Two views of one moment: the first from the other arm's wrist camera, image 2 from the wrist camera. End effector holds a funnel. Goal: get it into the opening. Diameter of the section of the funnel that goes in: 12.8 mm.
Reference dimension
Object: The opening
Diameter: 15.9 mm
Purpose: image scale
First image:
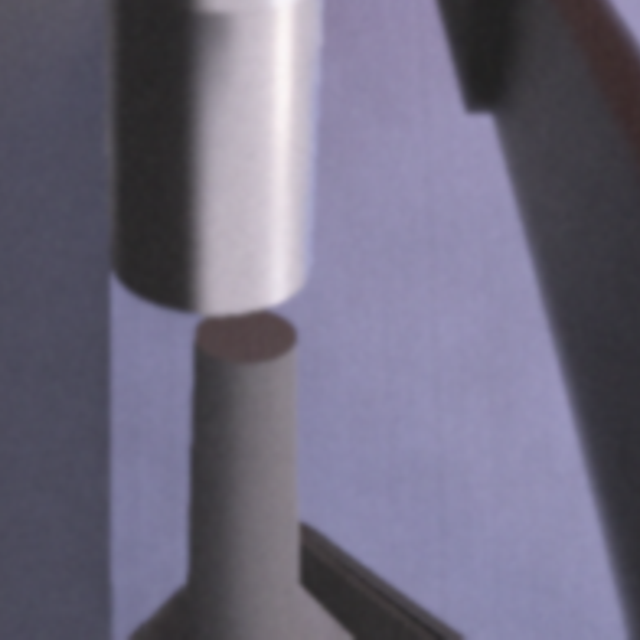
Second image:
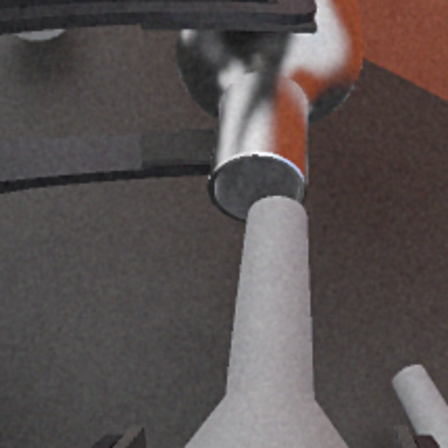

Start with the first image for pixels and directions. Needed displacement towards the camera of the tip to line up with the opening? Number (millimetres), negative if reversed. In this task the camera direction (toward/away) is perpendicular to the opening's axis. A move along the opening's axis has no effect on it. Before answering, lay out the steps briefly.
The first image: tip at (245, 334), opening at (210, 265)
The second image: tip at (277, 217), opening at (256, 190)
Let g be the gap along the axis, d the offset away from the first image's camera, and s the offset to the right in the first image
s ≈ 3.4 mm
In the first image it looks 7.0 mm out along the axis: 0.86 g - 0.51 d + 0.01 s = 7.0
In the second image it looks 3.9 mm across the axis (right is positive): 1.0 d + 0.09 s = 3.9
Solving: g = 10.2 mm, d = 3.6 mm
Answer: 3.6

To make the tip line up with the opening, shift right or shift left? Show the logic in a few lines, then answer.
Tip at (245, 334), opening at (210, 265)
Gap along the axis ≈ 10.2 mm
Pushed straight in, it lands at (247, 246)
Its miss has a component of 36.6 px right
Scale that way ≈ 10.72 px/mm
Offset = 36.6 / 10.72 = 3.4 mm
Answer: Left
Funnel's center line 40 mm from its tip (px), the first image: (242, 603)
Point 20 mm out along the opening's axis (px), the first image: (210, 431)
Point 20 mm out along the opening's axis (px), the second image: (250, 269)
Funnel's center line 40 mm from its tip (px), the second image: (269, 415)
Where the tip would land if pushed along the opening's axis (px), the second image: (279, 179)
